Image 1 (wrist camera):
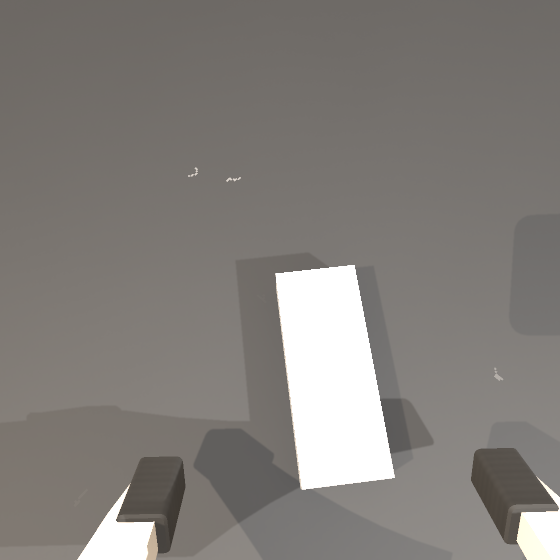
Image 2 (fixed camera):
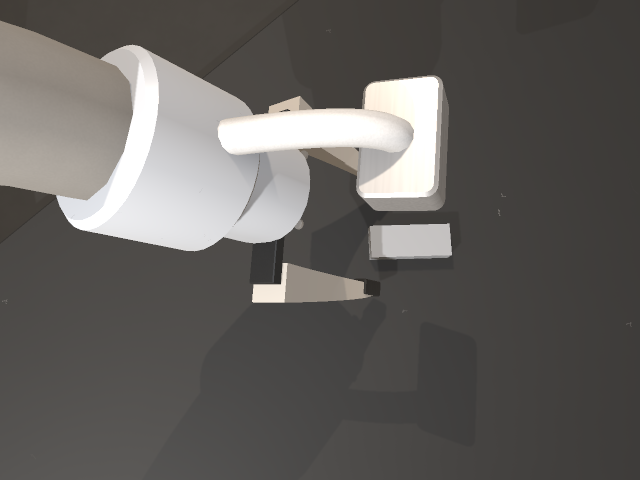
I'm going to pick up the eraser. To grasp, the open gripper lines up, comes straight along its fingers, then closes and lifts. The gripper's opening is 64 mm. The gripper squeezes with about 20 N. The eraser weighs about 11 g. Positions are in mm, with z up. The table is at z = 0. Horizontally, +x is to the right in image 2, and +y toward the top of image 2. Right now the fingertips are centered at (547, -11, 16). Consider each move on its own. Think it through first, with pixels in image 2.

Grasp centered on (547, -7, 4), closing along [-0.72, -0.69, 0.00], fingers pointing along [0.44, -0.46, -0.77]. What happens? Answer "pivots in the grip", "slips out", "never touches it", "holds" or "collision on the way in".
Open fingertips: (341, 263) and (407, 200)
Their height above the table: 4 mm
Way in: clear.
The fingers overlap it by 9 mm from their tips.
They meet a corner or a slope.
That's too steep for friction to hold.
Answer: slips out

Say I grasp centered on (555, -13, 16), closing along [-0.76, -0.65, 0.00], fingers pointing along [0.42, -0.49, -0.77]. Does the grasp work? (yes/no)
Open fingertips: (352, 268) and (424, 206)
Their height above the table: 16 mm
Way in: clear.
Between the pads: nothing. They close 3 mm short of it.
Answer: no

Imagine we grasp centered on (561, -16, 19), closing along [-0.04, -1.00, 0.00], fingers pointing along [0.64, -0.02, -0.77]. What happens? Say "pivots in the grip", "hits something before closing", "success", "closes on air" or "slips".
Open fingertips: (398, 289) and (399, 193)
Their height above the table: 19 mm
Way in: clear.
Between the pads: nothing. They close 6 mm short of it.
Answer: closes on air

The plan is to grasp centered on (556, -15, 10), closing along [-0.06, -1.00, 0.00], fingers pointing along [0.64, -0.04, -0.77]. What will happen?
Open fingertips: (387, 289) and (390, 195)
Their height above the table: 10 mm
Way in: clear.
The fingers overlap it by 5 mm from their tips.
Width at the pads: 21 mm
Once gripped, the pads press on it about 5° from head-on.
Weight: about 11 g
Center of mass: (409, 242)
The pads can hold that.
Answer: It's held firmly, and lifts cleanly.

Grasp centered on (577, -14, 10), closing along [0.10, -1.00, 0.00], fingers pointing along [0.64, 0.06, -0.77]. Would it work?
Open fingertips: (413, 193) and (426, 286)
Their height above the table: 10 mm
Way in: clear.
The fingers overlap it by 5 mm from their tips.
Width at the pads: 21 mm
Once gripped, the pads press on it head-on.
Weight: about 11 g
Center of mass: (409, 242)
The pads can hold that.
Answer: Yes
